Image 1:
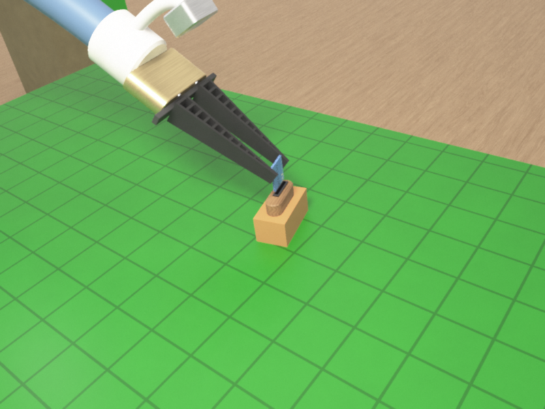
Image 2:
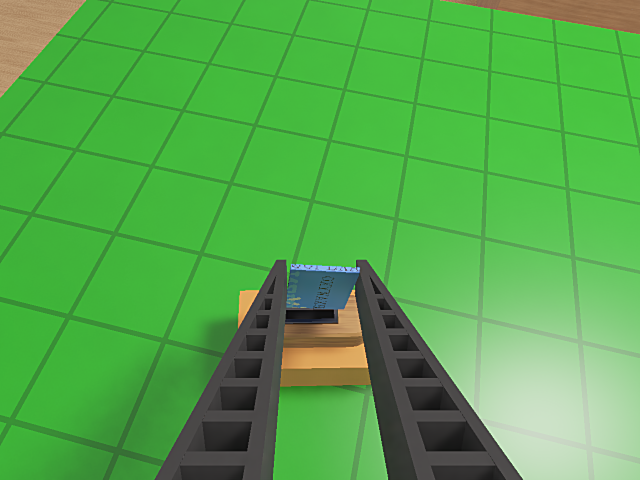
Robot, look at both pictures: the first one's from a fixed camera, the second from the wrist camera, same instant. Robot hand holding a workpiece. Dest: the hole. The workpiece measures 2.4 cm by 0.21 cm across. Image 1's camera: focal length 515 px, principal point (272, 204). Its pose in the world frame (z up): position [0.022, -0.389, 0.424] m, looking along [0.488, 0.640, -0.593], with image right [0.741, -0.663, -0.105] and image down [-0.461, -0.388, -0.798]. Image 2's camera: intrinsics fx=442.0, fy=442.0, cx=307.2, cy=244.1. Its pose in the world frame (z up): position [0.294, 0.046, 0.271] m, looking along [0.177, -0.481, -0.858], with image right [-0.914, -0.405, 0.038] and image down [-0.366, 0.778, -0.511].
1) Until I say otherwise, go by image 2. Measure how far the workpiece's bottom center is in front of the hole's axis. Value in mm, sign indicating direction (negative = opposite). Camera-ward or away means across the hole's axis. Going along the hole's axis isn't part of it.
-1
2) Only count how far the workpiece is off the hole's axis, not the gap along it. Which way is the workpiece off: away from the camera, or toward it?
away
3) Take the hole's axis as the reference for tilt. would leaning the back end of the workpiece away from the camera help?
no
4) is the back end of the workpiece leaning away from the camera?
yes
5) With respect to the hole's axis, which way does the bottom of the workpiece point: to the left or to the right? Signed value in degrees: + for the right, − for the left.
-3.8
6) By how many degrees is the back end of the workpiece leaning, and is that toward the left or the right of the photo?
3.8°, toward the right.
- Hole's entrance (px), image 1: (280, 187)
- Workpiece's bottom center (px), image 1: (278, 184)
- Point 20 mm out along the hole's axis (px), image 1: (278, 172)
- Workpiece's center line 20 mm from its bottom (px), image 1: (277, 170)
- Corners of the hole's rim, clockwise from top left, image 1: (283, 181), (286, 181), (277, 194), (274, 194)
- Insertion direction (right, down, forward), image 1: [0.11, 0.80, 0.59]
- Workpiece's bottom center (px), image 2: (314, 306)
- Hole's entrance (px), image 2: (303, 314)
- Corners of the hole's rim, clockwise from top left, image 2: (272, 310), (333, 309), (334, 318), (272, 319)
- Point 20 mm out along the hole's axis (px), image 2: (304, 294)
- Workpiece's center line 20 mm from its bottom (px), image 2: (321, 284)
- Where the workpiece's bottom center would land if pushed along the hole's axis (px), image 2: (313, 312)
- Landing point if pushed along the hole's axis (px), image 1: (279, 190)
